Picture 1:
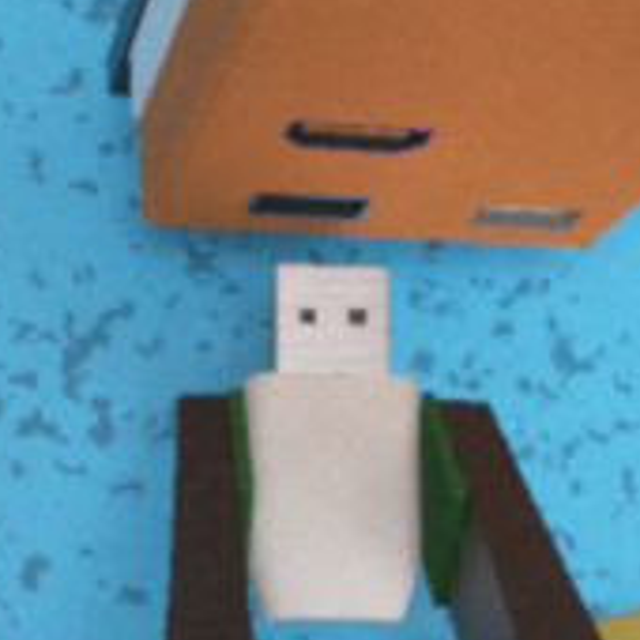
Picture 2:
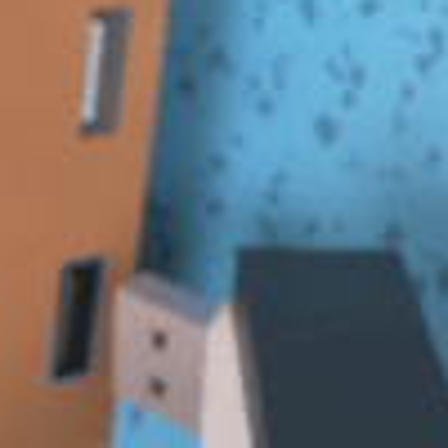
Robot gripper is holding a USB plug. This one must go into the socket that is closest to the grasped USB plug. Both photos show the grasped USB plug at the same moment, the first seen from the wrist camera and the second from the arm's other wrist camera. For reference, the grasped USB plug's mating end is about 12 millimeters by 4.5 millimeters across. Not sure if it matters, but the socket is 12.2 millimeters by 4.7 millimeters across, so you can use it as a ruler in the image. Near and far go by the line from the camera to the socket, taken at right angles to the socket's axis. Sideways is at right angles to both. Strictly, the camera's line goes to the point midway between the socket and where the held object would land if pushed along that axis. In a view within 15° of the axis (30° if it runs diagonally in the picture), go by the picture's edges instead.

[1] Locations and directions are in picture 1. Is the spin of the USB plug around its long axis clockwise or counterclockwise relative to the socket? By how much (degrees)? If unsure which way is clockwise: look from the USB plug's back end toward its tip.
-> Counterclockwise, 9.7 deg
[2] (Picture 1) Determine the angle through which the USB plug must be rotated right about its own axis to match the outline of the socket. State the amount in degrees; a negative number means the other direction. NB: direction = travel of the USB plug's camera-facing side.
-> 9.7
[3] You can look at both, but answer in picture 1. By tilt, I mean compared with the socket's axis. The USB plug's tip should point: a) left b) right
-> a
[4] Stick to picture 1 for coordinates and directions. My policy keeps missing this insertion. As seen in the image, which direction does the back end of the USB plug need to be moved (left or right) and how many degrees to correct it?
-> Right, 4.0 degrees
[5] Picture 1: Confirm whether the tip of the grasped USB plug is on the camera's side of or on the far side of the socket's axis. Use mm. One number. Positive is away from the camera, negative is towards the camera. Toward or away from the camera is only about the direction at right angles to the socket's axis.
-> 0.4
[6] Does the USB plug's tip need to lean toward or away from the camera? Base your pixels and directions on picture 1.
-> It needs to lean away from the camera.
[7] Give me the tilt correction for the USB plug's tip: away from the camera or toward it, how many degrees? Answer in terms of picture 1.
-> Away from the camera, 6.8°
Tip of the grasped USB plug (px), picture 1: (329, 270)
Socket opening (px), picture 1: (309, 206)
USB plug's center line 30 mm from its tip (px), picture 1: (330, 551)
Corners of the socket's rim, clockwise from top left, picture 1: (260, 193), (369, 200), (355, 218), (249, 212)
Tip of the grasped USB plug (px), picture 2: (128, 332)
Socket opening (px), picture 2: (77, 320)
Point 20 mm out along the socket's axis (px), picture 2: (217, 398)
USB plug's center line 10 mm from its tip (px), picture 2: (209, 371)
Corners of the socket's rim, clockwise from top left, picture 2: (65, 266), (101, 259), (88, 371), (52, 380)
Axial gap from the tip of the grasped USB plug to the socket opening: 7.5 mm
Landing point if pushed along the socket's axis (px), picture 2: (77, 305)
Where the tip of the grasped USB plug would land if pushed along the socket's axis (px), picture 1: (324, 206)
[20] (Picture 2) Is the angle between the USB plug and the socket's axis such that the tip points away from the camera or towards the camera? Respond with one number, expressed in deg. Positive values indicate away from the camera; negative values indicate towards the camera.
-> -7.4
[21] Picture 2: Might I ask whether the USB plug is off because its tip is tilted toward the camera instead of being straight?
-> Yes
